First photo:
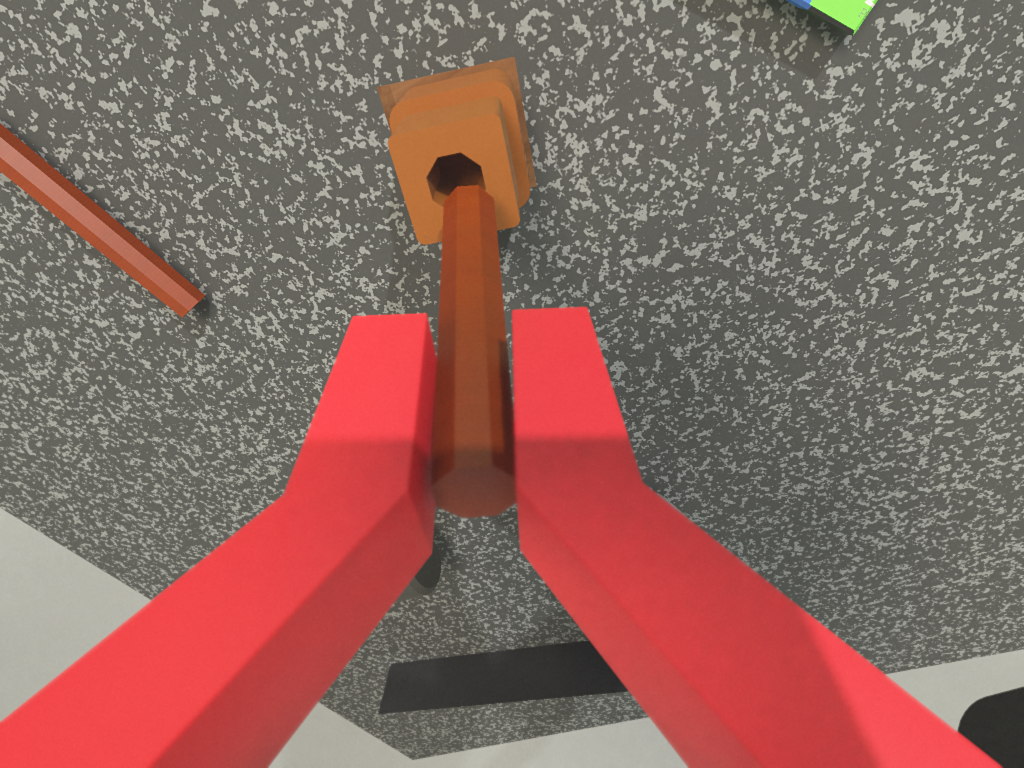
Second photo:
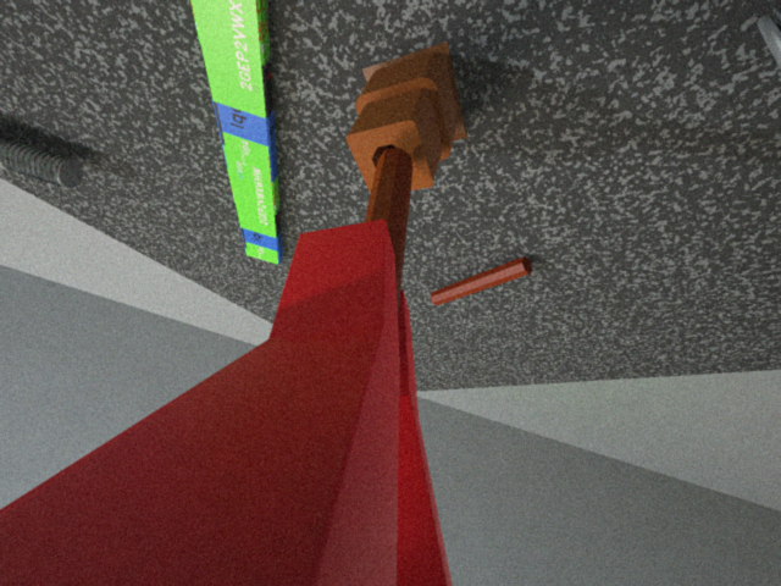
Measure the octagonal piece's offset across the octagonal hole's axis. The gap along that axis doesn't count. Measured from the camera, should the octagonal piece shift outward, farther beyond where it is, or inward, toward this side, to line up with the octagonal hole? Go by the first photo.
Inward
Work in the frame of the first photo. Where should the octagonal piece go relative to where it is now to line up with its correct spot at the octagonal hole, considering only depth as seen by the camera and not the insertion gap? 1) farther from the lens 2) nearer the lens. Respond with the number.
2
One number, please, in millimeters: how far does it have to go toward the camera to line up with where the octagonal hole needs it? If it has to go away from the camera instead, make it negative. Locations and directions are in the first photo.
+2 mm
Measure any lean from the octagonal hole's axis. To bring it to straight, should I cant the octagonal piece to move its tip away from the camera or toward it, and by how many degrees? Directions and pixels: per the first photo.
Tip away from the camera, 7.8°
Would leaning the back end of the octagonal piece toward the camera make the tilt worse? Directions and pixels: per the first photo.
No
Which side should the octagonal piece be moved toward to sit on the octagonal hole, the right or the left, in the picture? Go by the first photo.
left
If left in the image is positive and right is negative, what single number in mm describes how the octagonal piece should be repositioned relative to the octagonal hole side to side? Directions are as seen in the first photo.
+2 mm
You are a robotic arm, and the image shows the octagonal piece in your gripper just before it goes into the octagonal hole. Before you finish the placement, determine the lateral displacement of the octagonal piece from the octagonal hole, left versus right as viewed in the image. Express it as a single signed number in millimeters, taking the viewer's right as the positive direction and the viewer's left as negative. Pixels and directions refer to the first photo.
+2 mm
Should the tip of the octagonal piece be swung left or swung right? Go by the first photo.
It should be swung right.
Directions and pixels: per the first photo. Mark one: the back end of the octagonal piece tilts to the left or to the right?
right
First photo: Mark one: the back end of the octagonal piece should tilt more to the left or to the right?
left
